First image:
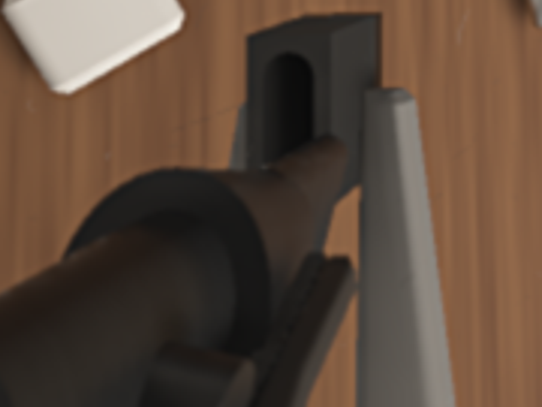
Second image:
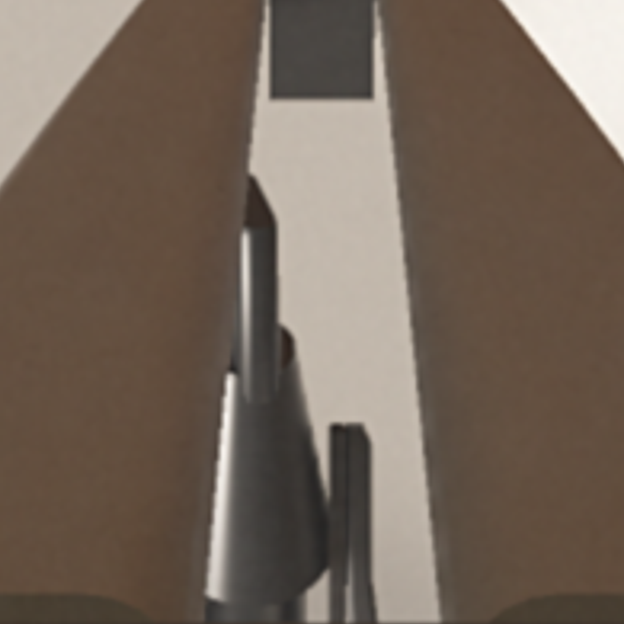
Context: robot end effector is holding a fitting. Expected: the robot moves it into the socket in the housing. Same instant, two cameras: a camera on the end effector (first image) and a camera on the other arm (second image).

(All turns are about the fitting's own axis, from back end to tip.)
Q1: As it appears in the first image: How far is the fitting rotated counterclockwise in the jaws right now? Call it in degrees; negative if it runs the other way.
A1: -14
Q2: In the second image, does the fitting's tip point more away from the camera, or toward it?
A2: Toward
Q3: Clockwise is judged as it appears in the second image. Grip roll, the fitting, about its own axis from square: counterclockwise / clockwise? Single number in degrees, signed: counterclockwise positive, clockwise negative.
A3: 14
